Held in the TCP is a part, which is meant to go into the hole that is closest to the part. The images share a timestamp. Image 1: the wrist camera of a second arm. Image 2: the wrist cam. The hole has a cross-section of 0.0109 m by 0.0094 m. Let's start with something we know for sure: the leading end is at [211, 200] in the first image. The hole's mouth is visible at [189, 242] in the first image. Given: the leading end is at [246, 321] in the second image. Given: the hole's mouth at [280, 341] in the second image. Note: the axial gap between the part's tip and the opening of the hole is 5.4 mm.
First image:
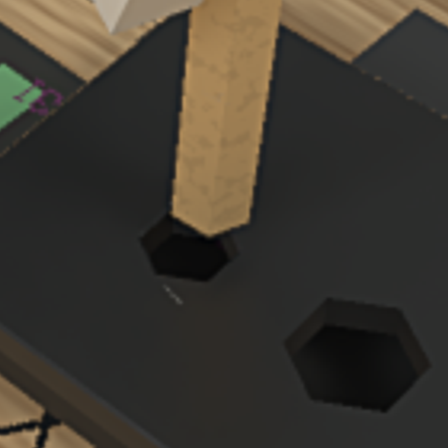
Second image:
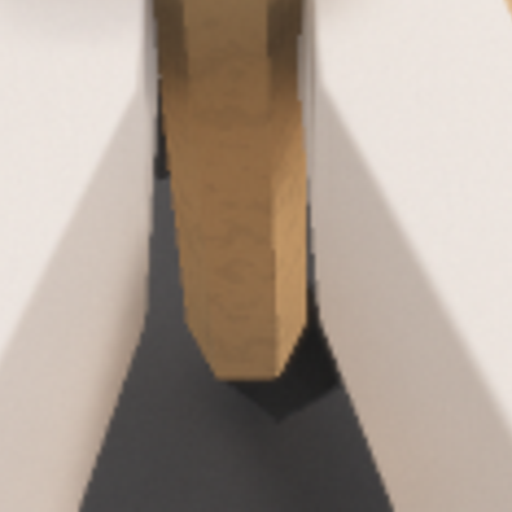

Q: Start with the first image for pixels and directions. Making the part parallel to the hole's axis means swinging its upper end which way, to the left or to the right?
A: left
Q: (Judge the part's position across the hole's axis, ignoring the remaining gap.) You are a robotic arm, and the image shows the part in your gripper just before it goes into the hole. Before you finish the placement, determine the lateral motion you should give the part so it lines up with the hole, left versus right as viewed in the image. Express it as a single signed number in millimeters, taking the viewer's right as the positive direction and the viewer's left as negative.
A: -2.3 mm
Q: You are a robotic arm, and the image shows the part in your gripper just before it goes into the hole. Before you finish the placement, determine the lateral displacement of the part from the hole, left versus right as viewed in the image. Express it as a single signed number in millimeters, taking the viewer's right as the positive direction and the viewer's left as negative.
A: +2.3 mm
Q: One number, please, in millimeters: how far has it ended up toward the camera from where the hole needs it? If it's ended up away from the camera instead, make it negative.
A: -1.5 mm
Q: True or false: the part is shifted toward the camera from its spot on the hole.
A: False
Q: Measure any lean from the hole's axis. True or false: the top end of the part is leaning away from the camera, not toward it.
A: False
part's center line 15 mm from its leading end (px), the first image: [222, 112]
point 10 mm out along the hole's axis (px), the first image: [190, 183]
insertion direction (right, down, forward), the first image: [0.07, 0.67, 0.74]
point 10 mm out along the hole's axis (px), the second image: [282, 293]
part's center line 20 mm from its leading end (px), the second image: [239, 191]
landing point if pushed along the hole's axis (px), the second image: [246, 346]
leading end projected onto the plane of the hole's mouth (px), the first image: [210, 232]
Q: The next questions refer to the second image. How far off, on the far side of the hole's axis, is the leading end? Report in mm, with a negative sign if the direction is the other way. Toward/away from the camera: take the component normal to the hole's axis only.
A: -0.5
